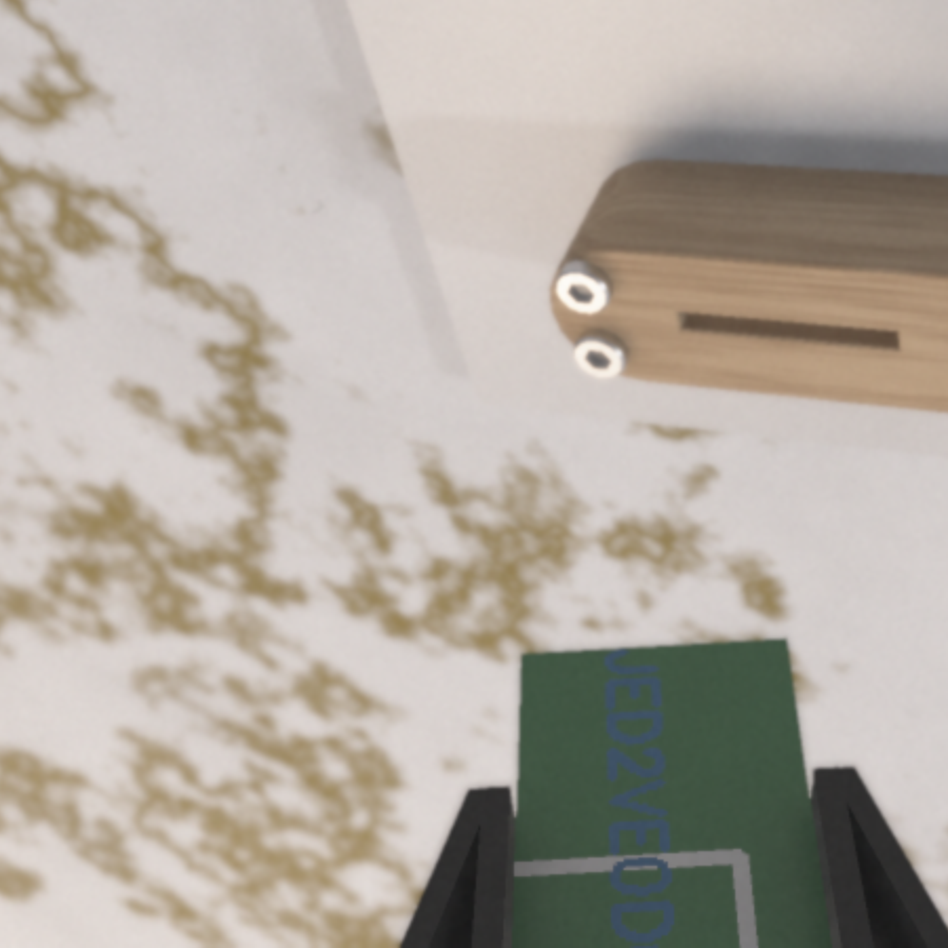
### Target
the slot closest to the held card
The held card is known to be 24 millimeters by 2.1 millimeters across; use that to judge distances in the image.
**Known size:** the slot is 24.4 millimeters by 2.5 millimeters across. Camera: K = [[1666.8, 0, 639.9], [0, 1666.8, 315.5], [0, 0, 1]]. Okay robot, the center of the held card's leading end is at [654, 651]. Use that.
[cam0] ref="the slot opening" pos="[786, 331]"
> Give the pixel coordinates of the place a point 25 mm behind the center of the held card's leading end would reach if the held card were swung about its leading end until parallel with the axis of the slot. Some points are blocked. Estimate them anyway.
[559, 902]

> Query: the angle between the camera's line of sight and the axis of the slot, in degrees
45.8°

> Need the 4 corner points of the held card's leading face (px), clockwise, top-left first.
[520, 651], [787, 635], [787, 651], [522, 667]

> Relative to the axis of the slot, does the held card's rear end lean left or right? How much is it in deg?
Right, 17.9°

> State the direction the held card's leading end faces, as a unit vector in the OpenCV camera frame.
[-0.04, -0.60, 0.80]

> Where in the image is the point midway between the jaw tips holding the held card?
[663, 811]

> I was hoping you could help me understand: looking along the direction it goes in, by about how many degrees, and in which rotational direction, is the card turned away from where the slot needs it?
6.7° clockwise

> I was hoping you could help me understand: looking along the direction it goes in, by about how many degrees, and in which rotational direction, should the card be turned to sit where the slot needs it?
6.7° counterclockwise

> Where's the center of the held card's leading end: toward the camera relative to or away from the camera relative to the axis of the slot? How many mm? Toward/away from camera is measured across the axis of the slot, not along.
Away, 0.4 mm

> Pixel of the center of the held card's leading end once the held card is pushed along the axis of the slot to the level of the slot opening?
[775, 330]

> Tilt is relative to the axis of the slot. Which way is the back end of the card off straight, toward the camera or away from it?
Toward the camera, by 12.1°.

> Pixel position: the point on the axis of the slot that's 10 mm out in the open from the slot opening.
[762, 396]

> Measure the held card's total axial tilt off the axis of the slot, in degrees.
21.5°
